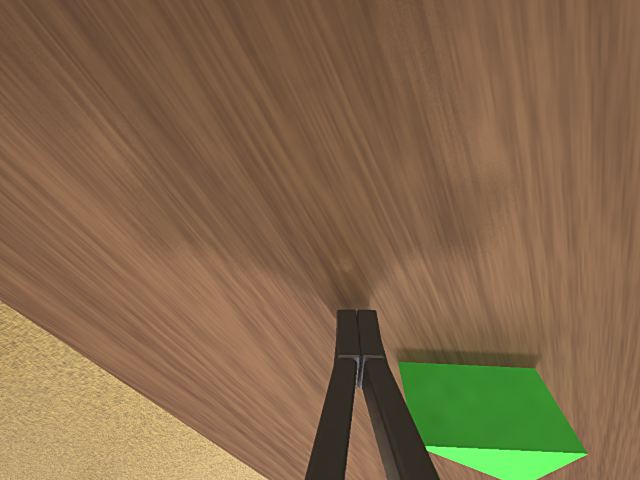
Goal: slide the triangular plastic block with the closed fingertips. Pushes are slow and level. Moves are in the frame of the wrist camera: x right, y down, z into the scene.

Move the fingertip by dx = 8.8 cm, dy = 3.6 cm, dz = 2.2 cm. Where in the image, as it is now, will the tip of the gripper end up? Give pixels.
(553, 394)

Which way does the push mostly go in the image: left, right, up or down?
right

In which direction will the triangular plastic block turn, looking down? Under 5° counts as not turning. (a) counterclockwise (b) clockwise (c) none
b

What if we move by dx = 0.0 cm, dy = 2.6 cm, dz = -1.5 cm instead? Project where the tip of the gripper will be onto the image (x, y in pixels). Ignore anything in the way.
(360, 422)

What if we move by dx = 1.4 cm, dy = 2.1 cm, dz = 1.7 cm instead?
(383, 364)

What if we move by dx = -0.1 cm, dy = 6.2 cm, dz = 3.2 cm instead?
(344, 440)
